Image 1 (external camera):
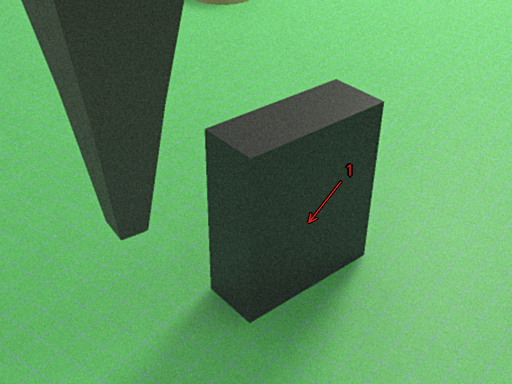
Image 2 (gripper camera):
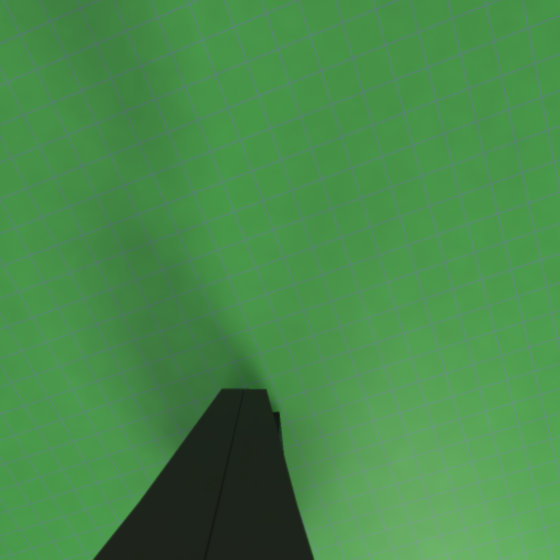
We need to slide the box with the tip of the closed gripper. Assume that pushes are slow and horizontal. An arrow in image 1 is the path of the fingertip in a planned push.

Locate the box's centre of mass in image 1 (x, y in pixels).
(293, 199)
